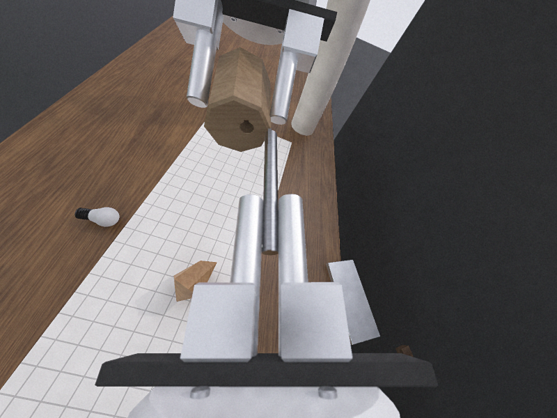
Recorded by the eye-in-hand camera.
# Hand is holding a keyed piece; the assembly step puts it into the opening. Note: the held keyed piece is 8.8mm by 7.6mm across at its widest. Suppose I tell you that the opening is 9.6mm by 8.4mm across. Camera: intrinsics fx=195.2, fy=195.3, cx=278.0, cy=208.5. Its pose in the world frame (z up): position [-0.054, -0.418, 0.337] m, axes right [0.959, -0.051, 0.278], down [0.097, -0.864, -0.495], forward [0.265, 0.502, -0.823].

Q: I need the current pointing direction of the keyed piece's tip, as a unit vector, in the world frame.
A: [0.03, 1.00, 0.04]

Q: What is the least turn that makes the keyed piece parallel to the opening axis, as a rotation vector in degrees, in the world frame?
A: [0, 0, 1]

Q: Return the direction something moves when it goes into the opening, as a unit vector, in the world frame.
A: [0.01, 1.00, 0.04]

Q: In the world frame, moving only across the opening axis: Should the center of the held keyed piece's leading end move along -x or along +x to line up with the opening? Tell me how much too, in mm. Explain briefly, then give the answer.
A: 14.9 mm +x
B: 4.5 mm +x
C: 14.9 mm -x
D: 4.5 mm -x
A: Move right ≈ -14.9 mm, along [0.99, -0.02, 0.17]
Move to the far side ≈ -0.9 mm, along [0.17, 0.04, -0.98]
x: -14.9 × 0.99 + -0.9 × 0.17 = -14.9 mm
Answer: C

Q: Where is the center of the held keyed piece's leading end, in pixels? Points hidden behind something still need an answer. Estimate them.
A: (270, 135)

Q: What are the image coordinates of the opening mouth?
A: (246, 127)

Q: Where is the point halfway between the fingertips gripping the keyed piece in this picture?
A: (270, 201)

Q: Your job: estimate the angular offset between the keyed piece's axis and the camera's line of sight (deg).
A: 41°

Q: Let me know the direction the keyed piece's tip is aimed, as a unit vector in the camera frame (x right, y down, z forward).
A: [-0.02, -0.88, 0.48]

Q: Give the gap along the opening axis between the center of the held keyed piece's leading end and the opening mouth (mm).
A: 3.8 mm

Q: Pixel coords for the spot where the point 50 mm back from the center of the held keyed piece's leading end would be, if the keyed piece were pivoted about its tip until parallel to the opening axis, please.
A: (271, 205)

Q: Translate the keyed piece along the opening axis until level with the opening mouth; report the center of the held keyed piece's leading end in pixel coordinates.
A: (270, 130)
